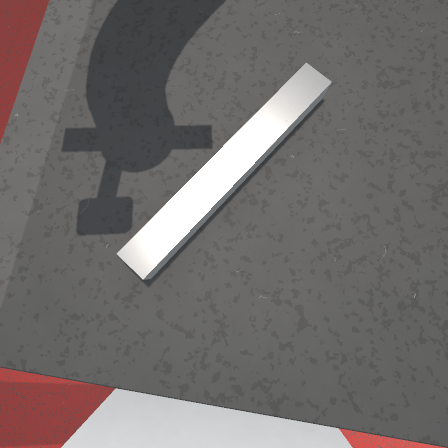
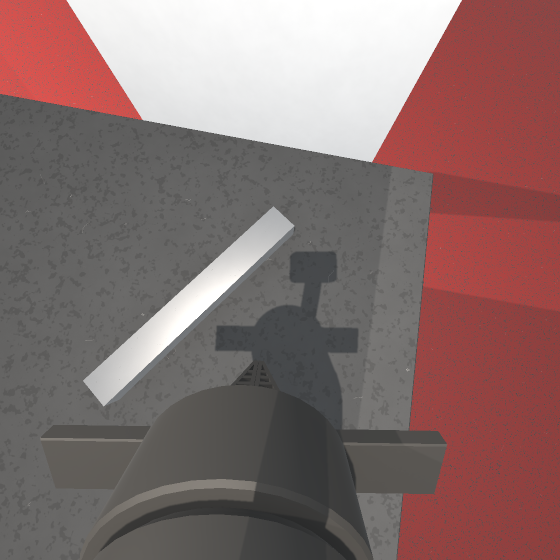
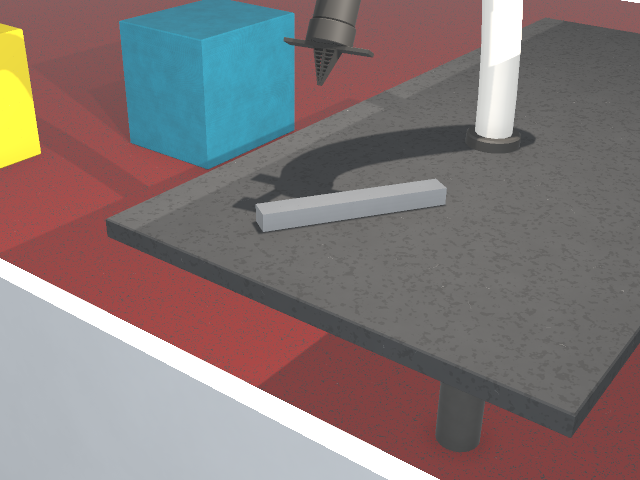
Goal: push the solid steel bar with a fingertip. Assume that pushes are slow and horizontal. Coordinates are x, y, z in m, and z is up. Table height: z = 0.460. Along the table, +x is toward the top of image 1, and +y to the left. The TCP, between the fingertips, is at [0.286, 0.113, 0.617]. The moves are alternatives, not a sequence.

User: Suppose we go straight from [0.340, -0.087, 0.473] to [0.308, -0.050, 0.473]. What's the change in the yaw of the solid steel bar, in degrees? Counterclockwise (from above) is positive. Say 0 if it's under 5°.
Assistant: 0

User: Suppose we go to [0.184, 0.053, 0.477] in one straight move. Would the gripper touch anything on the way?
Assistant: Yes.

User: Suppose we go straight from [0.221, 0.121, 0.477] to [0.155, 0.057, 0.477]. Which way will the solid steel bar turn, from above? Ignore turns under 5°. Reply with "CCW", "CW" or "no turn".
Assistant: CCW

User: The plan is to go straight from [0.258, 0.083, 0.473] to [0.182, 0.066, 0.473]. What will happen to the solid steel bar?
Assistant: It slides, and turns counterclockwise by about 15° (seen from above).

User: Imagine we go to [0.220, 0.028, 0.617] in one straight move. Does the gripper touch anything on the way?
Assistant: No

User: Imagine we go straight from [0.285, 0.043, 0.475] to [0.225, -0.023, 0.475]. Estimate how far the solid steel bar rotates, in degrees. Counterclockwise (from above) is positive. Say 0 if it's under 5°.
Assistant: -28

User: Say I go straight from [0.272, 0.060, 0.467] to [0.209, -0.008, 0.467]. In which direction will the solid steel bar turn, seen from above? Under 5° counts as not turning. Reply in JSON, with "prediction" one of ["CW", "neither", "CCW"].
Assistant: {"prediction": "CW"}

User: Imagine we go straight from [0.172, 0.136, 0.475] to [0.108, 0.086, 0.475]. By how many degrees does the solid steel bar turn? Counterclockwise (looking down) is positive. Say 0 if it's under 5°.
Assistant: 21

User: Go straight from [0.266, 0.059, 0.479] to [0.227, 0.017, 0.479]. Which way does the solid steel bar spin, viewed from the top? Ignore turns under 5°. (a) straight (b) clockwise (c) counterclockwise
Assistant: b

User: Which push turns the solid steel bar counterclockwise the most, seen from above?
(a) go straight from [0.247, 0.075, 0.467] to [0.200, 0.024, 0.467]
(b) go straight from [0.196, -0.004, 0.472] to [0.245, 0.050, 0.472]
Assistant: (a)

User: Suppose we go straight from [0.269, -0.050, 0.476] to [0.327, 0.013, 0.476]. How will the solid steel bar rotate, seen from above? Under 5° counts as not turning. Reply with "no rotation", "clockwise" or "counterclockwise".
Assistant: counterclockwise

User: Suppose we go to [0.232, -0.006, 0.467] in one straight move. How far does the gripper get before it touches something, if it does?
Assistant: About 0.173 m
